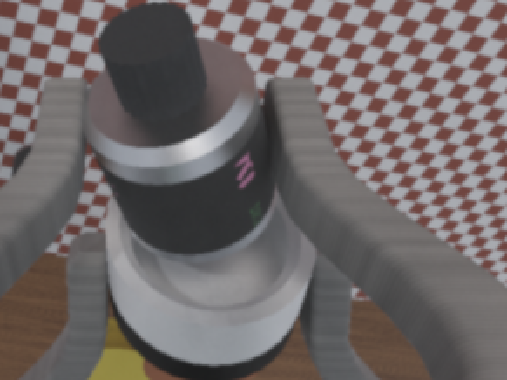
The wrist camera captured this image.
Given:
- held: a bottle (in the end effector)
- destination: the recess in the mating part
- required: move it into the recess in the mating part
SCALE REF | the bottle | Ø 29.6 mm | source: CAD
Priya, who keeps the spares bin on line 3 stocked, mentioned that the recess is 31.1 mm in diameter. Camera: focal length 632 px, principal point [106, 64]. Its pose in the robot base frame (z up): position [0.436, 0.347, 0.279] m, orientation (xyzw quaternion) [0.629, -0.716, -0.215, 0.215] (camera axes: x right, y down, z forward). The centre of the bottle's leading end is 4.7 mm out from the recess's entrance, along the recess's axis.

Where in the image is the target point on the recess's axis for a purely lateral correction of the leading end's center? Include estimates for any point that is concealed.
[210, 211]
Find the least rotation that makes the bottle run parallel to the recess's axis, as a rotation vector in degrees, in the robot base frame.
[1, -1, -15]
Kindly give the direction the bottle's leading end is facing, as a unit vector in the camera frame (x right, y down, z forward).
[0.29, 0.72, 0.63]
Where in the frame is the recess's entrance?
[209, 226]
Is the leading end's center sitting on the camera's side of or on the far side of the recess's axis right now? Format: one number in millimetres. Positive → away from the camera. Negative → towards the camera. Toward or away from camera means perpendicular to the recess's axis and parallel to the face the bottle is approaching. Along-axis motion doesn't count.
2
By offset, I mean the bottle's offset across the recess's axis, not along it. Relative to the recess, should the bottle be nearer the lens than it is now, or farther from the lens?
Nearer
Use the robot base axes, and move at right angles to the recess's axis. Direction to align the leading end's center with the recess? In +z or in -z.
+z
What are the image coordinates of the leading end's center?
[200, 199]
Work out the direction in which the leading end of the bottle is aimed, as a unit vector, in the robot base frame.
[-0.98, -0.18, -0.08]
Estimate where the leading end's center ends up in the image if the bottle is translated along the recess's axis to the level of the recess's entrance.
[198, 213]
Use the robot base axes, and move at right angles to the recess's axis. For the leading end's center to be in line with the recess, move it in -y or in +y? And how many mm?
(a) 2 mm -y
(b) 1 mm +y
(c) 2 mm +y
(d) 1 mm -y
a
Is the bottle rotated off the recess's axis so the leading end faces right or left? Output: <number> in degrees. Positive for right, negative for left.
14
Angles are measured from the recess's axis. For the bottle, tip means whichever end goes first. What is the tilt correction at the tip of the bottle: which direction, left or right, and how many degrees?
Left, 14°
